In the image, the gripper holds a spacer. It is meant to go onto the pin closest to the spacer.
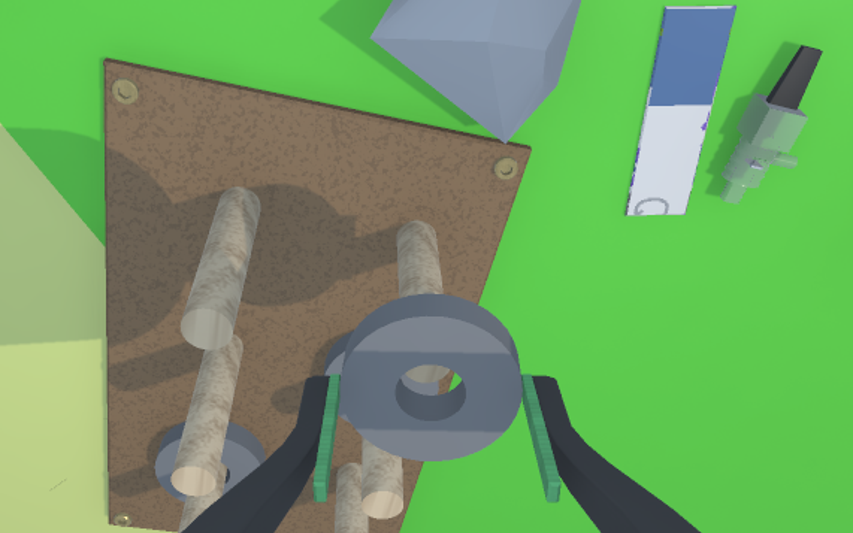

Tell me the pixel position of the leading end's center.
(431, 368)
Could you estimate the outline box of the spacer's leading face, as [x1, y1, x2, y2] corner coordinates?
[344, 293, 518, 434]
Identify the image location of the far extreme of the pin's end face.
(428, 382)
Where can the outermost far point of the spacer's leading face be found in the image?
(436, 434)
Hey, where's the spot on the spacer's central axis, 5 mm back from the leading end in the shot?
(430, 383)
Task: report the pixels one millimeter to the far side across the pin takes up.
3.5
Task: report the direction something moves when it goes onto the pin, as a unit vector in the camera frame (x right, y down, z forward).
[-0.03, -0.63, 0.77]
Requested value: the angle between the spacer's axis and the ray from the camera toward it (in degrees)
36°
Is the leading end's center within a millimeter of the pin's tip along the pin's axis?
no
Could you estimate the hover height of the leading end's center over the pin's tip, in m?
0.0128 m
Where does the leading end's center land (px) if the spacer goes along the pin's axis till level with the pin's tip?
(427, 330)
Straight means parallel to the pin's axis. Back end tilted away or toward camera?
toward
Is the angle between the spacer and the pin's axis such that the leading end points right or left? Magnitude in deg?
right, 3°
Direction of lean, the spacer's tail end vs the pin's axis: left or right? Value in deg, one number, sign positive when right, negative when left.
-3
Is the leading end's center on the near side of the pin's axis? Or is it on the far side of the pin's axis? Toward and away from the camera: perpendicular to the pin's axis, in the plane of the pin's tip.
near side
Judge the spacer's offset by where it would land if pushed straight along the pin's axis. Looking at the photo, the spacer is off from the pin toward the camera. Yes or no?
Yes
